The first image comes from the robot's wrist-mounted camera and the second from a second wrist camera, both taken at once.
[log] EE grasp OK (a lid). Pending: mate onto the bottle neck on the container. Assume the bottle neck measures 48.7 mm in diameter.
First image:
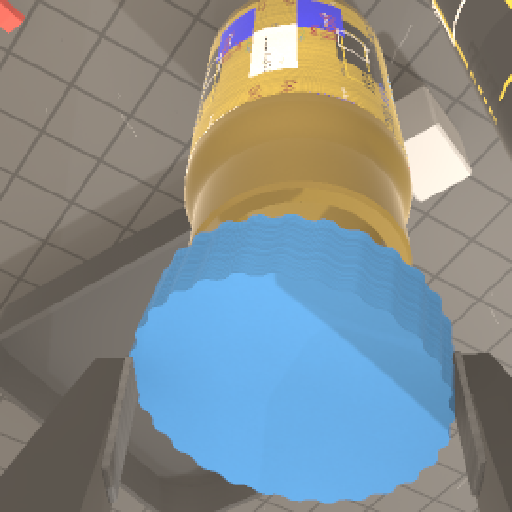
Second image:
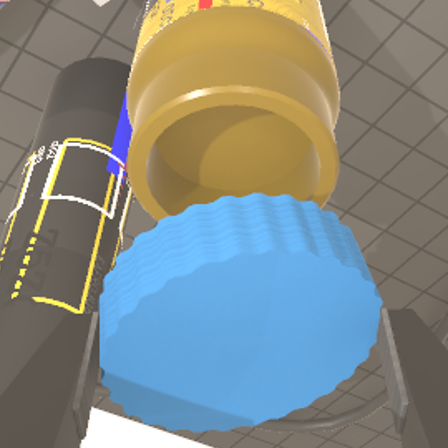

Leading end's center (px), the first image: x=300, y=333
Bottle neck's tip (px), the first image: x=299, y=275
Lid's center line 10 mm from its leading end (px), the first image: x=290, y=380
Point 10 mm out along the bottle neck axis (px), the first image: x=300, y=311
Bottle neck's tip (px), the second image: x=233, y=174
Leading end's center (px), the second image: x=234, y=290
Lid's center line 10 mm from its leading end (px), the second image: x=243, y=334
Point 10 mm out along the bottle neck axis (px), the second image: x=233, y=207
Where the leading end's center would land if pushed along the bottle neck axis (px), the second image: x=234, y=204
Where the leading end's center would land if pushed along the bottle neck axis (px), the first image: x=299, y=241
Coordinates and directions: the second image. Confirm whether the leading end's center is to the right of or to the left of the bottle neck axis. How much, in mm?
0 mm
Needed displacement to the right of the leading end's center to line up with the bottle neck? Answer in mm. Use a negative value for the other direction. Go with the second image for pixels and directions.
0
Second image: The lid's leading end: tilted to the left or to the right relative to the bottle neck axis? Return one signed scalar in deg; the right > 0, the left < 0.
-11
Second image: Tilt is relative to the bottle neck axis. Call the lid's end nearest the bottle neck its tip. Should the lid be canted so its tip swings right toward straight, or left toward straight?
Right
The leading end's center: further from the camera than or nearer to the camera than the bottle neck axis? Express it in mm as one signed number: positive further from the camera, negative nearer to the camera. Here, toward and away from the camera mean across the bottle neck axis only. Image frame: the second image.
+9
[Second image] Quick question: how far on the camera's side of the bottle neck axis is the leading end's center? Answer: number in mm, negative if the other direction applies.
-9
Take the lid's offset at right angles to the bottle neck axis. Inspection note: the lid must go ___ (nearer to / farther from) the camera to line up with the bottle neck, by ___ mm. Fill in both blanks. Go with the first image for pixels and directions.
Farther from, 9 mm
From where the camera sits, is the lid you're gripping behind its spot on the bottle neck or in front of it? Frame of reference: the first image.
In front
